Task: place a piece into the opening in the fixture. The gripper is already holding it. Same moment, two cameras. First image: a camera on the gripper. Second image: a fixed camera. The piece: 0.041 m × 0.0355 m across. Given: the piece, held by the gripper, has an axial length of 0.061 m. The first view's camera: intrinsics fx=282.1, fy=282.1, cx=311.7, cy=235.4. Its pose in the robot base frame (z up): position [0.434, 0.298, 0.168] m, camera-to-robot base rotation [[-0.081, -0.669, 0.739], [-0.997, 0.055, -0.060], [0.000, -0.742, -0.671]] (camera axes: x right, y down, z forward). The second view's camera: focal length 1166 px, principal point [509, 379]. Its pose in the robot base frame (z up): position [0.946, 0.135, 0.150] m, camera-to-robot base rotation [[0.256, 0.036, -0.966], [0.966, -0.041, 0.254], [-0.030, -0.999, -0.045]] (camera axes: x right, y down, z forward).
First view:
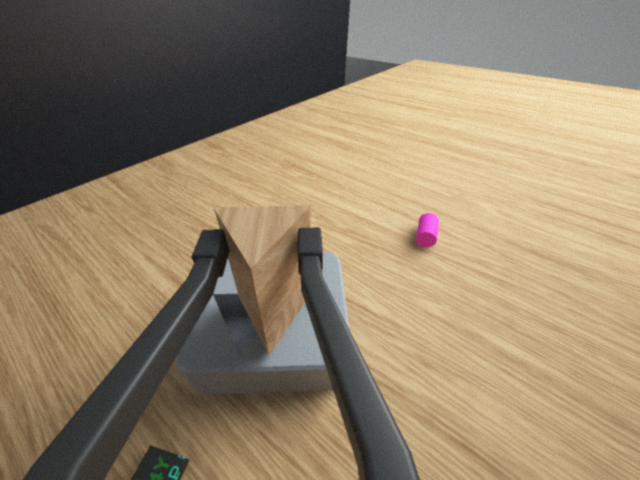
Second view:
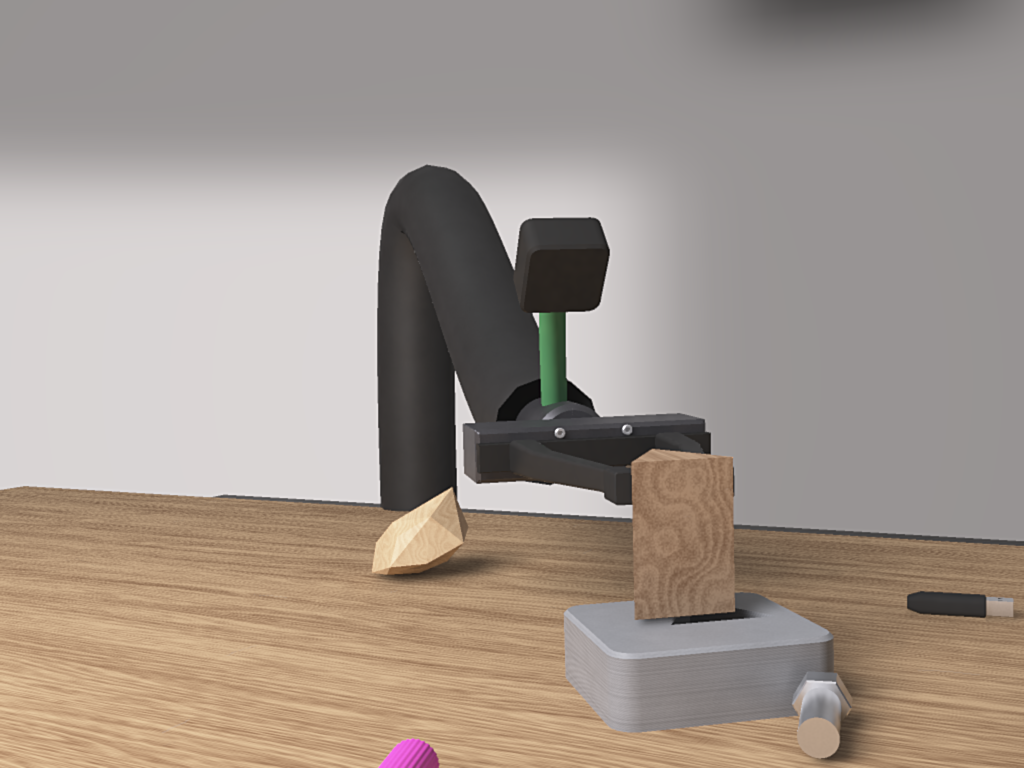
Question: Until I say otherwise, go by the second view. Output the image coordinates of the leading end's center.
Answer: [674, 608]

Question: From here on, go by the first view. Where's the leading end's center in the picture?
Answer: [273, 312]

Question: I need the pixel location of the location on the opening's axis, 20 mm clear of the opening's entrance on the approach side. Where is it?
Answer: [240, 289]

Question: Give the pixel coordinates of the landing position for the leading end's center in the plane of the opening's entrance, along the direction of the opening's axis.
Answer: [273, 315]

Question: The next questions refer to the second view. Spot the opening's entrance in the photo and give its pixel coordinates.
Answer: [711, 612]

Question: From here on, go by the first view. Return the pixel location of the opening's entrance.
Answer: [247, 311]

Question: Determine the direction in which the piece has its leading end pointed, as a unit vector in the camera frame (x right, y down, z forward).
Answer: [0.00, 0.75, 0.66]

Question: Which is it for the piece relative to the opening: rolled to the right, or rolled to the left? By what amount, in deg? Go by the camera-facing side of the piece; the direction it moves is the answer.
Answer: 0°

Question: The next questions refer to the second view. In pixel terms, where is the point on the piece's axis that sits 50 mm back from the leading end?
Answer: [672, 483]

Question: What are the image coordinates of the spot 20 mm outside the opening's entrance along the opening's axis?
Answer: [710, 563]

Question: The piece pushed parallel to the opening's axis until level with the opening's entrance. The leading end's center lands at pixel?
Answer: [674, 614]

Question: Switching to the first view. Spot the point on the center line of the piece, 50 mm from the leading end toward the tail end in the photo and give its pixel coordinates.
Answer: [262, 244]

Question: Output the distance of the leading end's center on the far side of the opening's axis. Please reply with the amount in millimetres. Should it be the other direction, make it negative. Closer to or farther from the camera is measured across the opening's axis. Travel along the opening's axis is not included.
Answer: -7

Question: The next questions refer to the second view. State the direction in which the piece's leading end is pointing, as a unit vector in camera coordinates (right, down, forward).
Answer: [0.03, 1.00, 0.06]

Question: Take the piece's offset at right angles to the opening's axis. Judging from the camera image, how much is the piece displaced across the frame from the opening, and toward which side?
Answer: 15 mm toward the left

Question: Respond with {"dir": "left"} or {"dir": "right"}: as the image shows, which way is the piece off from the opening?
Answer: {"dir": "left"}

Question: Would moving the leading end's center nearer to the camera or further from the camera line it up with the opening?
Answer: further
